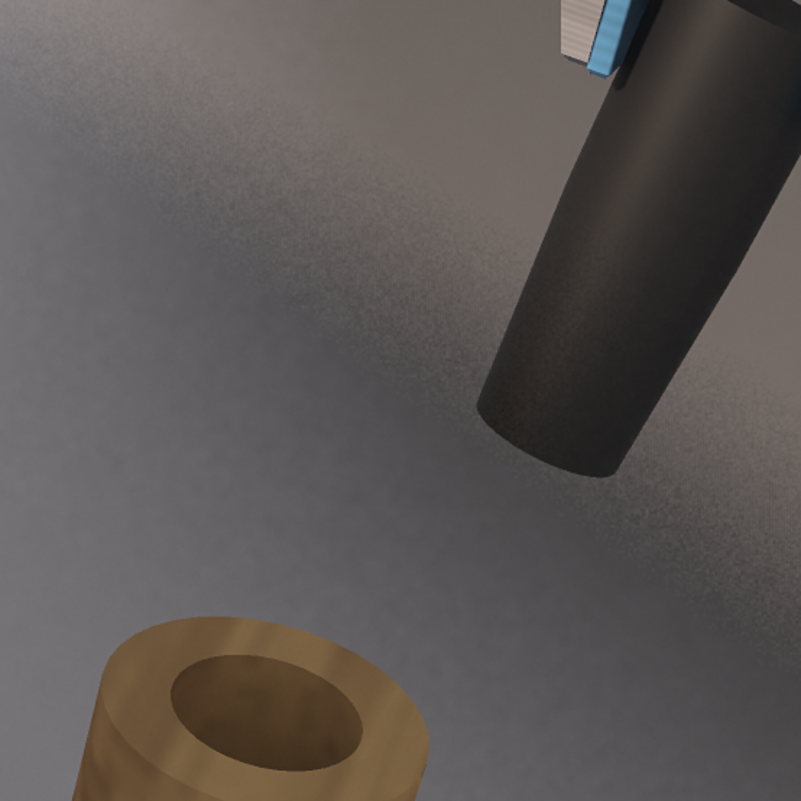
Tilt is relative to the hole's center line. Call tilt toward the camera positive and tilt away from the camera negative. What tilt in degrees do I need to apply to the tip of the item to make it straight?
-8°
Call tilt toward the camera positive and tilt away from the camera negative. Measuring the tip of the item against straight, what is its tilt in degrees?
+8°
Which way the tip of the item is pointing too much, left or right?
It points too much to the left.
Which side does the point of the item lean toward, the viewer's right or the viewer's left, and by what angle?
The viewer's left, 9°
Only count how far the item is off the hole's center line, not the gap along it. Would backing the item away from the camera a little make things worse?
Yes
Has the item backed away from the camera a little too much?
Yes
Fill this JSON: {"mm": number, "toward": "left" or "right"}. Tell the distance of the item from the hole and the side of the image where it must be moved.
{"mm": 16.5, "toward": "left"}
